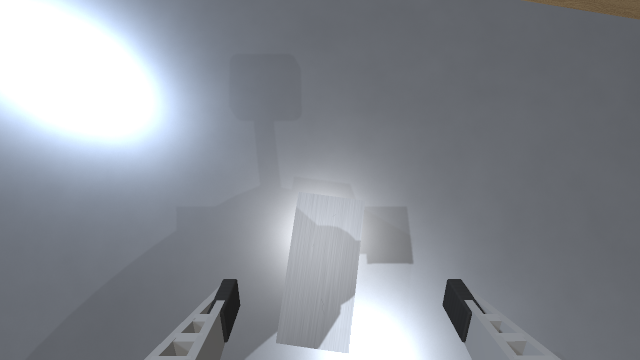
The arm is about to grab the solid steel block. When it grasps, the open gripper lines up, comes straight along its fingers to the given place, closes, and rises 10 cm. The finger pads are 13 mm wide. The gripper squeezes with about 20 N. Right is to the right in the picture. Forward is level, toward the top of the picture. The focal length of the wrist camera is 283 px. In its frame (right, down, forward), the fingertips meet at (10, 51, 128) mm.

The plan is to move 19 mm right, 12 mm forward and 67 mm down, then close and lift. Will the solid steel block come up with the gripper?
No

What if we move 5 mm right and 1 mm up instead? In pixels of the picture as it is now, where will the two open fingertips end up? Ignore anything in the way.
(248, 292) and (455, 292)

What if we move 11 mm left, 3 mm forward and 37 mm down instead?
(238, 273) and (398, 273)

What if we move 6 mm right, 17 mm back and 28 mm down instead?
(263, 314) and (434, 314)
